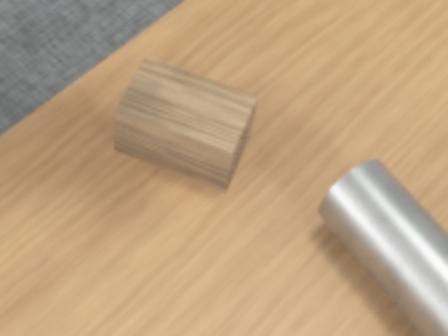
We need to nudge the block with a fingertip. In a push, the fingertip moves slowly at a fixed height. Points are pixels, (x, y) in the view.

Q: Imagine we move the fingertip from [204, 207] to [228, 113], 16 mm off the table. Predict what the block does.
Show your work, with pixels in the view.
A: In the view, it goes mostly up.
The center of mass is at [185, 123].
The push's line passes right of the center of mass.
Pushing up, right of the center of mass, turns it counterclockwise.
Answer: It slides, and turns counterclockwise by about 50° (seen from above).
